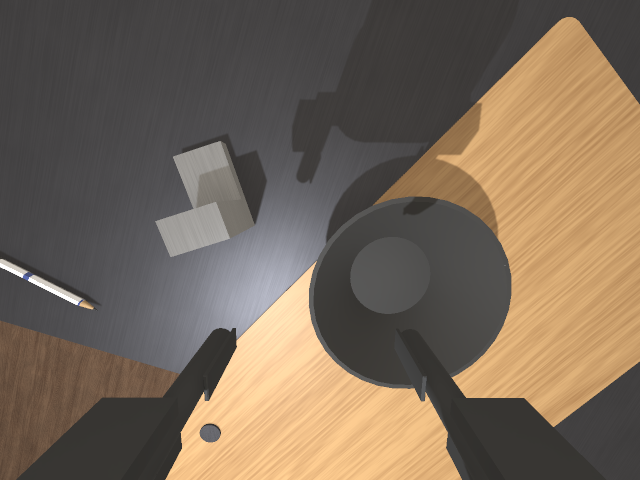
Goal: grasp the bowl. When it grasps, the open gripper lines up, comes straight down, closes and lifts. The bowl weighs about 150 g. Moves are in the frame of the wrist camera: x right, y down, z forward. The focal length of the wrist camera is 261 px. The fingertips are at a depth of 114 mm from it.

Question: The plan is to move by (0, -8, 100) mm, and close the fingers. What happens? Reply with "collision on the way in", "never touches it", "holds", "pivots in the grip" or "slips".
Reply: pivots in the grip
